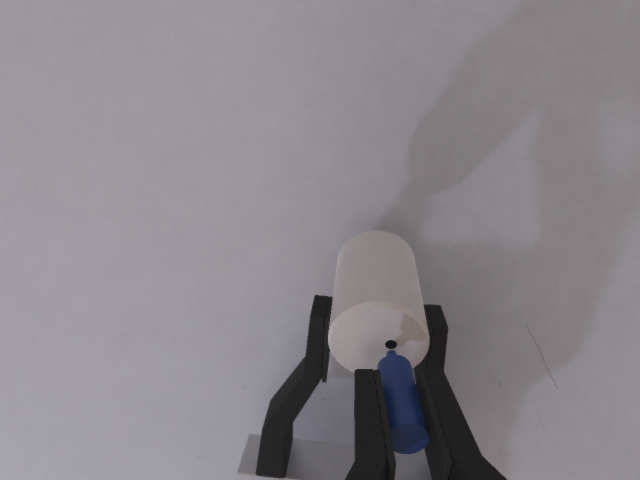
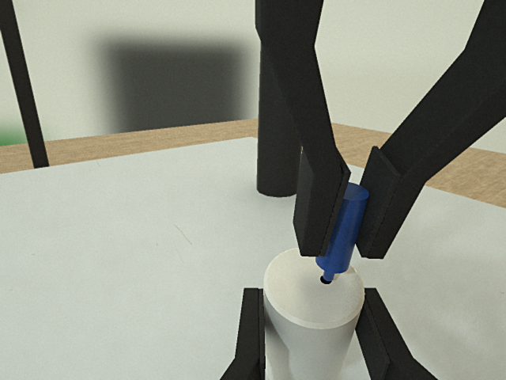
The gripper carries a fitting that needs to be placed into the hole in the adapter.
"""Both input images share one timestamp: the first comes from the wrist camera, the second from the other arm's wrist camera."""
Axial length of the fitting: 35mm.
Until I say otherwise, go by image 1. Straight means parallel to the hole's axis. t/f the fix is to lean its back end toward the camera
false
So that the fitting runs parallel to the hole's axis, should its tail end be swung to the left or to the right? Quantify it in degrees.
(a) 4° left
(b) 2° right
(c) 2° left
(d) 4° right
a
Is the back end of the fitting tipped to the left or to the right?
right
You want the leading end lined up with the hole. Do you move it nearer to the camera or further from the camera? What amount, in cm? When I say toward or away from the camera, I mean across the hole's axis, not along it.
0.15 cm nearer
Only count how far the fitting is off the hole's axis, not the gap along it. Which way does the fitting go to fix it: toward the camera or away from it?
Toward the camera, 1.5 mm.
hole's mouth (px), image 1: (391,344)
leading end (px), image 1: (391,354)
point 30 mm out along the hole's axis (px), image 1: (396,417)
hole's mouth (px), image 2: (326,279)
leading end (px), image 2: (328,277)
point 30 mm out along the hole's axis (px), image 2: (338,216)
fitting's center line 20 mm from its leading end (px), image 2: (339,231)
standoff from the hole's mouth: 0.31 cm
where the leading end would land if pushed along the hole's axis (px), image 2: (327,282)
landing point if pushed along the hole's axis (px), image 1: (390,347)
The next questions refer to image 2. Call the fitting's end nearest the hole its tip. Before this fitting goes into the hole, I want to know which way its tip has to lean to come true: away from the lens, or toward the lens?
Away from the lens
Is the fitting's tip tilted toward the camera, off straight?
Yes.
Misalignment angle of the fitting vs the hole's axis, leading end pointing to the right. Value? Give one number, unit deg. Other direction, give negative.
-1
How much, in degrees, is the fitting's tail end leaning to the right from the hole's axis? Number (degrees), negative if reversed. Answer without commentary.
1
